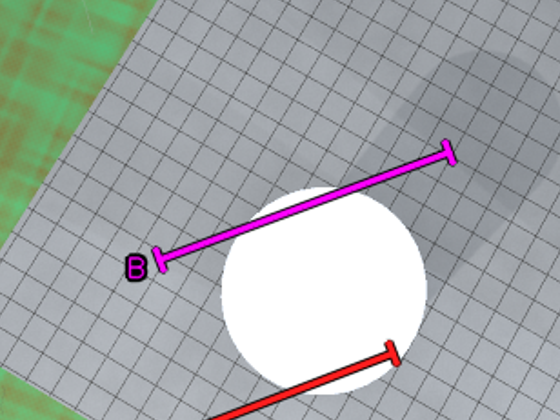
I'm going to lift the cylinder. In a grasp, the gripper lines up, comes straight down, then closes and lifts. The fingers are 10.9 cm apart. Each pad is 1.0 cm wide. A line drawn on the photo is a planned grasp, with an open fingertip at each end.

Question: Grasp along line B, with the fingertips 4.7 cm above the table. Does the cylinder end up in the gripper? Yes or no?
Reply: No
